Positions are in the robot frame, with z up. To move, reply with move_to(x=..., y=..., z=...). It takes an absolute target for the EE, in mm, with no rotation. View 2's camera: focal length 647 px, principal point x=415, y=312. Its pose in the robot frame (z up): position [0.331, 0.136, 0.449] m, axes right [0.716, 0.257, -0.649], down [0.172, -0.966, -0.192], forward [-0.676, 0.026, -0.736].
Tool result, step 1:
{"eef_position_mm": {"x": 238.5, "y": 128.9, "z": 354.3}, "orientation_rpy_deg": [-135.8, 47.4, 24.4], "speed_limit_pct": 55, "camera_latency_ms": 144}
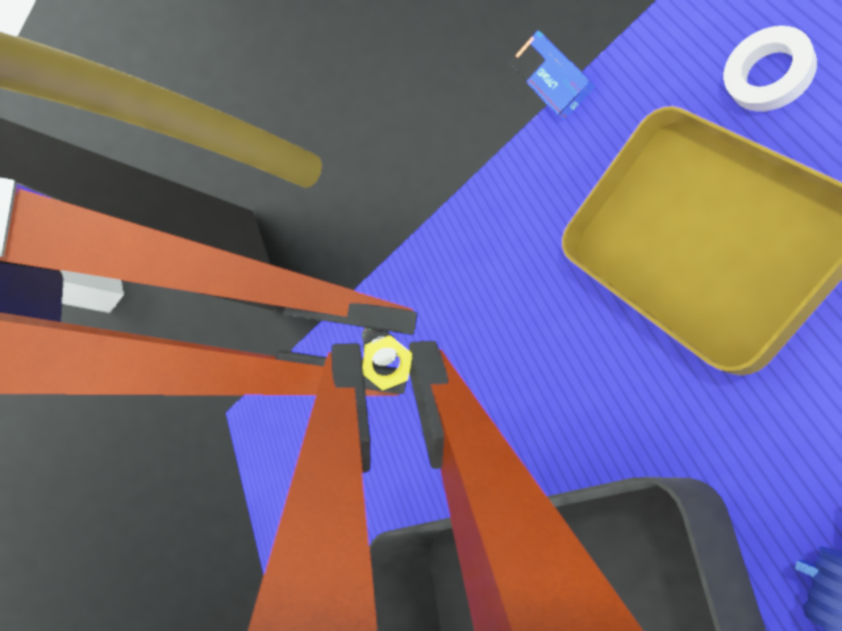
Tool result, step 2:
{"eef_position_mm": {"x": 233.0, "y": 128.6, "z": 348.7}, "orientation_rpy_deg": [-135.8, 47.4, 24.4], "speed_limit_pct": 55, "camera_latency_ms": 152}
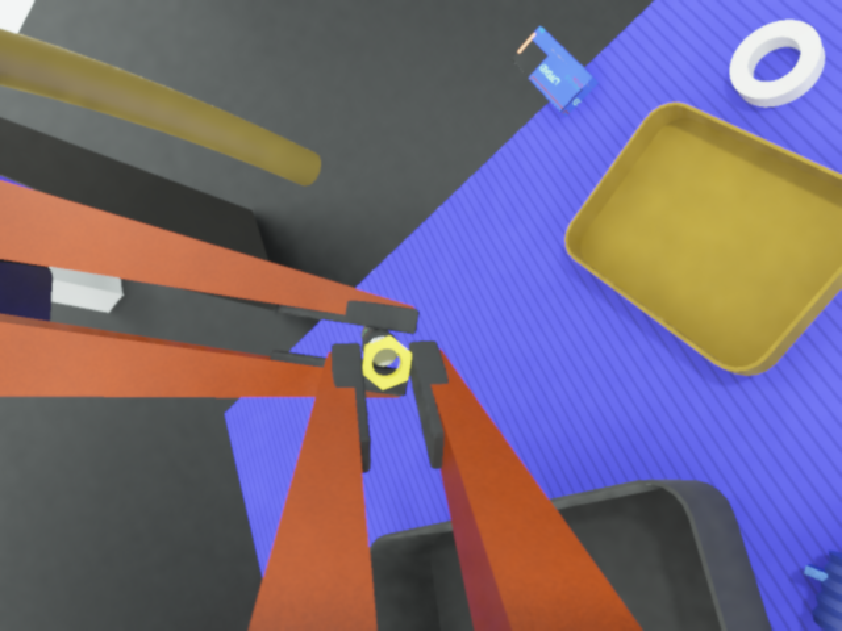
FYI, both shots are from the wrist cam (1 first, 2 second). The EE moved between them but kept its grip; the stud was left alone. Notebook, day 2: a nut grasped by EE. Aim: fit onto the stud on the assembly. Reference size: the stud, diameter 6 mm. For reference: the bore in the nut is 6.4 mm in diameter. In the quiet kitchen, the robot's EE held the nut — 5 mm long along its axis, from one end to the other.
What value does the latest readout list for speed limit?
55%
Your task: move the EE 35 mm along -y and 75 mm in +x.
move_to(x=308.0, y=93.6, z=348.7)
